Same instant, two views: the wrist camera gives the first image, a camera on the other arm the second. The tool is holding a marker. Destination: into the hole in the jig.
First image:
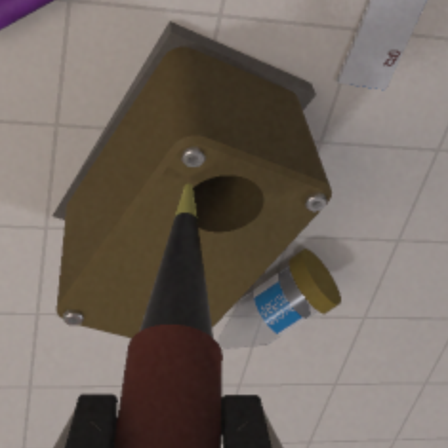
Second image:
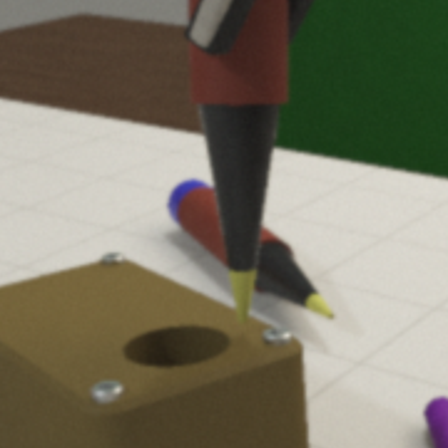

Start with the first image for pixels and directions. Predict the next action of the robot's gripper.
Swing the marker's back end 8° to the right, pivoting on its leading end. Shift the marker 8 mm to the right and 12 mm away from the viewer. Then push it straight in.
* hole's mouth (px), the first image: (223, 204)
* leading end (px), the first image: (188, 186)
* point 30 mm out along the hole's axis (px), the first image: (240, 303)
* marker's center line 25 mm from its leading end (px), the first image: (181, 268)
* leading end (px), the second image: (243, 322)
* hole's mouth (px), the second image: (176, 345)
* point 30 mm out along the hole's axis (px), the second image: (161, 203)
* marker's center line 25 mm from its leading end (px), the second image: (241, 202)
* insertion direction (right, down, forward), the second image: [0.06, 0.92, 0.40]
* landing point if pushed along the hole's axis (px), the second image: (244, 333)
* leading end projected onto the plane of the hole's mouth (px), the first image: (187, 178)
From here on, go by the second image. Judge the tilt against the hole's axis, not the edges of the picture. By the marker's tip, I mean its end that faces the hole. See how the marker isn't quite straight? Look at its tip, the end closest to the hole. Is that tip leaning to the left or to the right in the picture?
Left
